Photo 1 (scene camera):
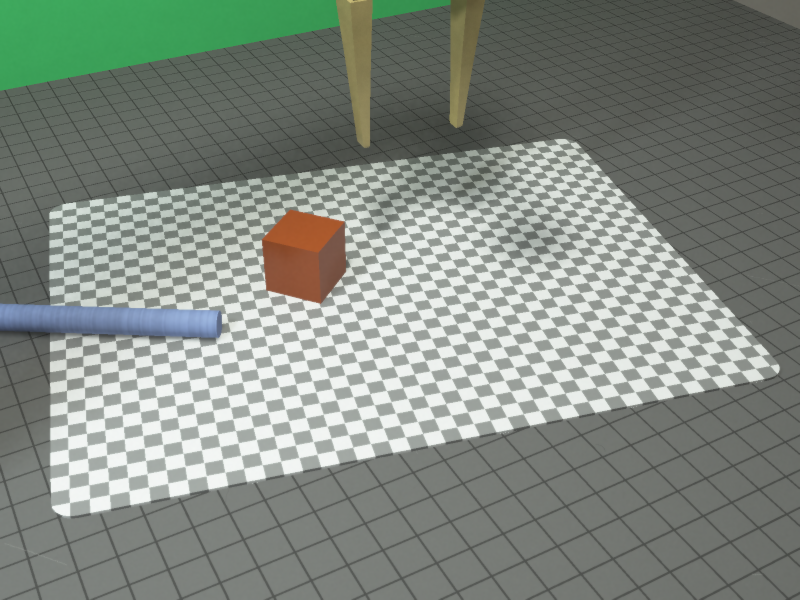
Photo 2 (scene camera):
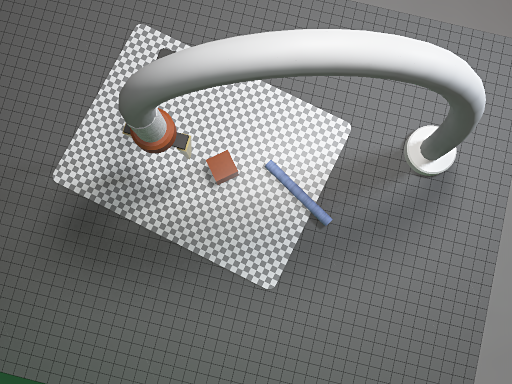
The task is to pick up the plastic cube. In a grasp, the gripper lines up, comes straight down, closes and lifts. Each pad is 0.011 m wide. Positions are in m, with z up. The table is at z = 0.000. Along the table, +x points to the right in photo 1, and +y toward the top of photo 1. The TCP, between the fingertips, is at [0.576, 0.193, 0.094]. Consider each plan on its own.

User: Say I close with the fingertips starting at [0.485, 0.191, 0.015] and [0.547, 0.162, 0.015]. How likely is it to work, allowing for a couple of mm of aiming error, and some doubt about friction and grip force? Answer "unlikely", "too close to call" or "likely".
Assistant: unlikely

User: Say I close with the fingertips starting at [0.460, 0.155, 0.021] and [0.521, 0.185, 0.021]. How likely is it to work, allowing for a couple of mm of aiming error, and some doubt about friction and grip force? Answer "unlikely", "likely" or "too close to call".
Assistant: unlikely

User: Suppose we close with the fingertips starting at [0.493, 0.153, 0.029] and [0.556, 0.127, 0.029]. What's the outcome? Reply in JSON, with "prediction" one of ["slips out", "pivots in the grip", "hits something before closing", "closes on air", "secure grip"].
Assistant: {"prediction": "hits something before closing"}
